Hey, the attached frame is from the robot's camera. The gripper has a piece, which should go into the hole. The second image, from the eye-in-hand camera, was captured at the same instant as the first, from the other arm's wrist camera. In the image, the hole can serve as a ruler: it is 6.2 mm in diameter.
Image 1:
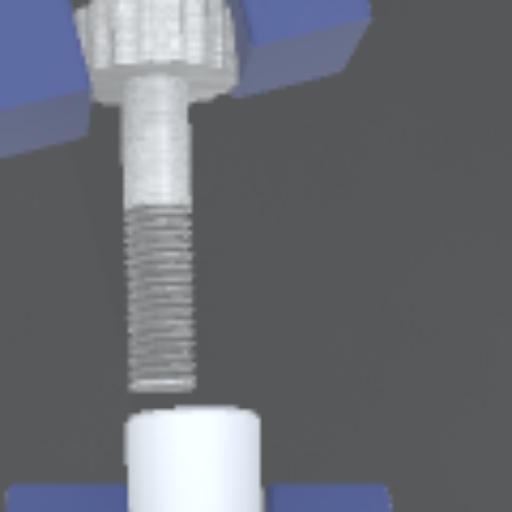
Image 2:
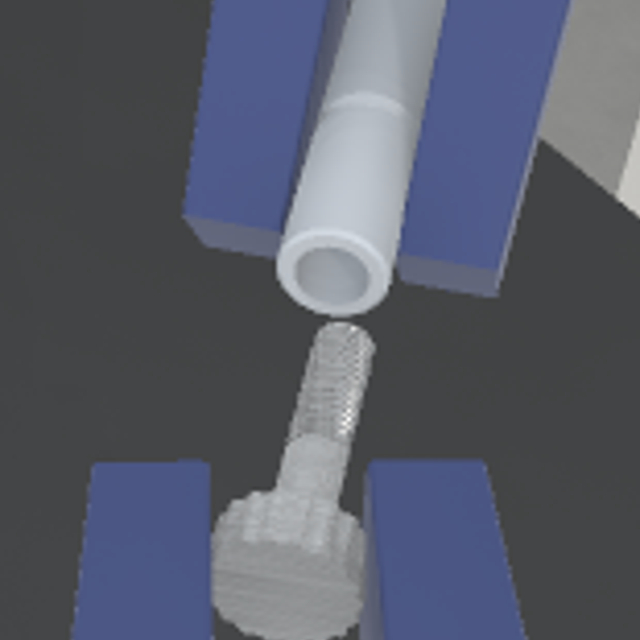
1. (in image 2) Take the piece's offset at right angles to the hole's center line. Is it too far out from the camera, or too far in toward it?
Too far out from the camera, 4.5 mm.
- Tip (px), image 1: (162, 388)
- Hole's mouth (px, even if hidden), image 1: (192, 415)
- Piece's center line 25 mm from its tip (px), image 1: (152, 43)
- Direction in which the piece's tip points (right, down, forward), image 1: [0.03, 1.00, -0.04]
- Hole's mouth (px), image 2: (332, 276)
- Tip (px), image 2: (344, 343)
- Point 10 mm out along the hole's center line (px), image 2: (309, 361)
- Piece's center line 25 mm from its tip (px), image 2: (286, 574)
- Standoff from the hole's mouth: 2.6 mm
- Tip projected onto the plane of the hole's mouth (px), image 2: (349, 322)
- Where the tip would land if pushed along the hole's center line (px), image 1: (163, 424)
